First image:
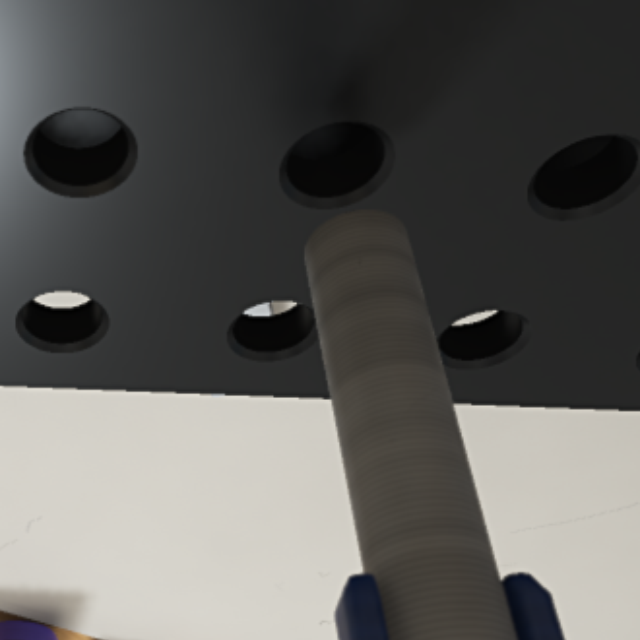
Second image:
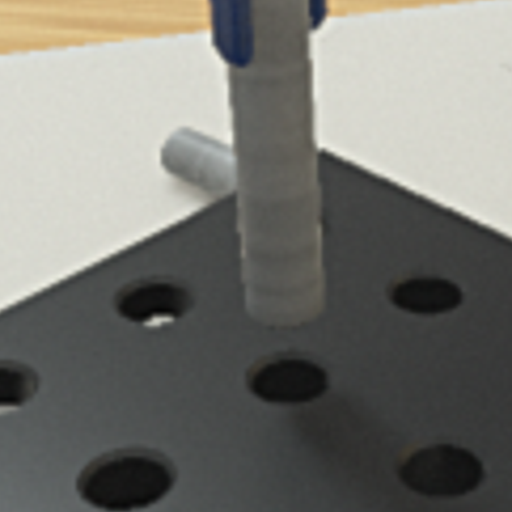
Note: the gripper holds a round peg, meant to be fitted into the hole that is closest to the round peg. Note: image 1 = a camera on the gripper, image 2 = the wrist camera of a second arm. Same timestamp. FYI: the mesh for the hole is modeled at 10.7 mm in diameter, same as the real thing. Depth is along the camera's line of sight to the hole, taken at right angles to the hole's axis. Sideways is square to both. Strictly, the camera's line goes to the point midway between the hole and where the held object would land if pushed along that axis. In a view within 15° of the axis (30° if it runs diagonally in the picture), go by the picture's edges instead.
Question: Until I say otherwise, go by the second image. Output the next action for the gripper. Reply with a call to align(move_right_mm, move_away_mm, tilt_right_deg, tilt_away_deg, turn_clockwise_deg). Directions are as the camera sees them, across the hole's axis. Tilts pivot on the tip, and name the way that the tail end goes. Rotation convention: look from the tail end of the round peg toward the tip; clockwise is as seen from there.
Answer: align(0.0, 0.1, 0, 0, 0)
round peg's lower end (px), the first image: [353, 239]
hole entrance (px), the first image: [336, 167]
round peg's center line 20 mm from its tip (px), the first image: [388, 393]
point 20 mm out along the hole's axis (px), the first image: [367, 303]
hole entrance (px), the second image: [290, 376]
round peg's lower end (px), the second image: [286, 311]
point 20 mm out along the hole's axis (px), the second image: [282, 256]
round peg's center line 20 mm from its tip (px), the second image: [277, 183]
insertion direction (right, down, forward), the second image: [-0.04, 0.82, 0.57]
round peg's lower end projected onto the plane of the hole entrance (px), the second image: [290, 377]
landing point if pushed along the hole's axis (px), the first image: [336, 166]
